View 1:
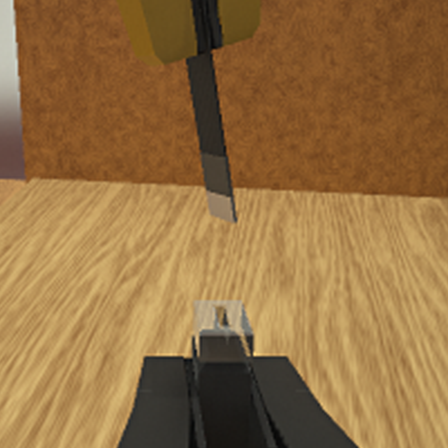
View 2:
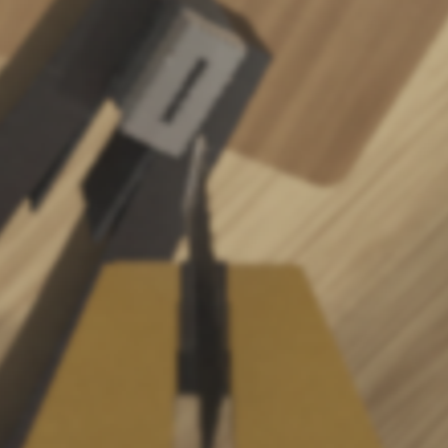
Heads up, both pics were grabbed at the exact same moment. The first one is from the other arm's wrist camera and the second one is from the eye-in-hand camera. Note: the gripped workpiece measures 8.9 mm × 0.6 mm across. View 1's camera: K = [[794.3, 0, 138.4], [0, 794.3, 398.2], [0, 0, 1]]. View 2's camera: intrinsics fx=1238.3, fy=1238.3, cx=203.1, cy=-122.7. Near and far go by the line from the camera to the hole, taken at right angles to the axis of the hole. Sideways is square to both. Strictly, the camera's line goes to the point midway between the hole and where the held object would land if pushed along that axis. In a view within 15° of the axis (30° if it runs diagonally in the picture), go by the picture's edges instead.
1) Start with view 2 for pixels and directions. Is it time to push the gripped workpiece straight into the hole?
Not yet. Swing the gripped workpiece's back end 7° to the right and 9° away from the viewer, pivoting on its tip. Roll it 21° clockwise, as seen from its back end. Move the gripped workpiece 2.8 mm to the right and 1.0 mm toward the viewer. Then guide it straight in.
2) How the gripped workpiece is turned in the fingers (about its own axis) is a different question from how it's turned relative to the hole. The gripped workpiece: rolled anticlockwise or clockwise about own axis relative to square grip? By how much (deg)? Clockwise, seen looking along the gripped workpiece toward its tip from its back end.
Clockwise, 11°
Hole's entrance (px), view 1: [222, 315]
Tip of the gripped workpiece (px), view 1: [223, 218]
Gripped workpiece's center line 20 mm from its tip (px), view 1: [202, 85]
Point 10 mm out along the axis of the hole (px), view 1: [224, 257]
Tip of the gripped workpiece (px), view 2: [193, 171]
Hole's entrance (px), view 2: [184, 92]
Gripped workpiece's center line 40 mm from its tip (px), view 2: [209, 362]
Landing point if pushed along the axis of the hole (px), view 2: [167, 107]
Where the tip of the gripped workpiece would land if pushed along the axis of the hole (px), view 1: [218, 320]
